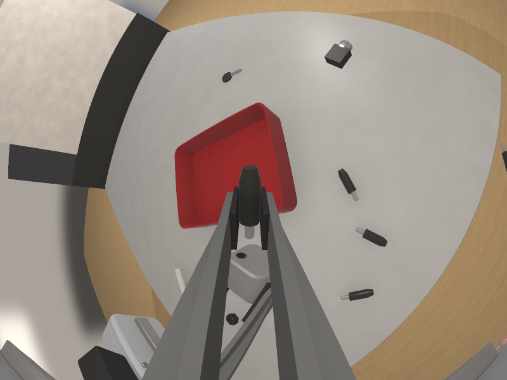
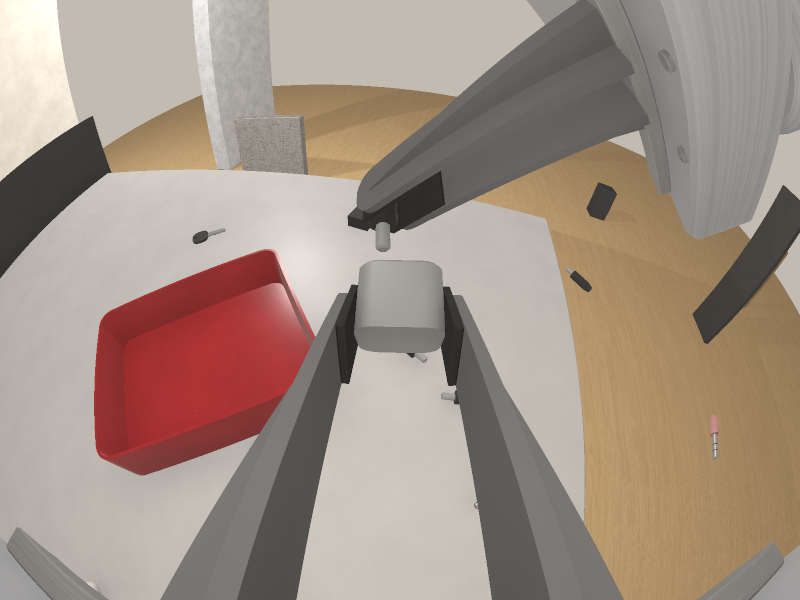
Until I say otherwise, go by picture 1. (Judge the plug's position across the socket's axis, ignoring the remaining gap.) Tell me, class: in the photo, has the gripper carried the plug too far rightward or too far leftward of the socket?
It has carried it too far rightward.
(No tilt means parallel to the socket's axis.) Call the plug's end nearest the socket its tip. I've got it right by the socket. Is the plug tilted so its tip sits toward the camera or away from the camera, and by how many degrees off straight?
Tip away from the camera, 4°
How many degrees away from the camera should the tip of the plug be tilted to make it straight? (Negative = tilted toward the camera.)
-4°
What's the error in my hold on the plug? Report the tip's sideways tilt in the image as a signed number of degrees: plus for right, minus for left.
7°
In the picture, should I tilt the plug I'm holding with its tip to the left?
Yes
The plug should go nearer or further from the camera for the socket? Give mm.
Nearer, 2.9 mm.
